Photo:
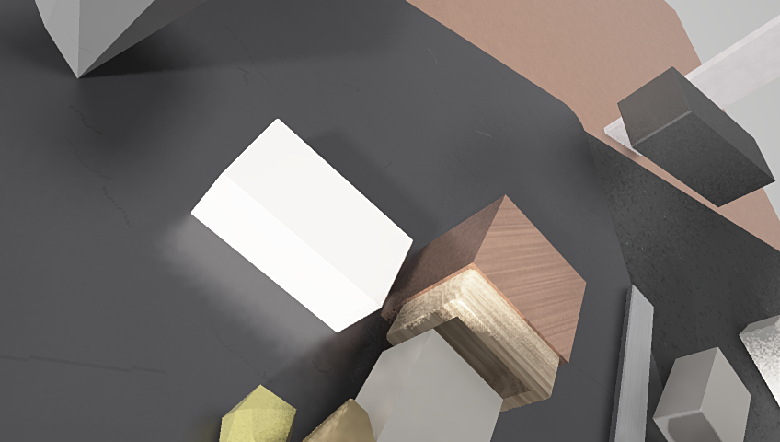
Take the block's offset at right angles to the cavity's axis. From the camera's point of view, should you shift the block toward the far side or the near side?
The near side

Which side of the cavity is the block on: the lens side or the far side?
the far side

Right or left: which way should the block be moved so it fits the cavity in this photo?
right

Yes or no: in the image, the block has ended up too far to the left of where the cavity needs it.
Yes
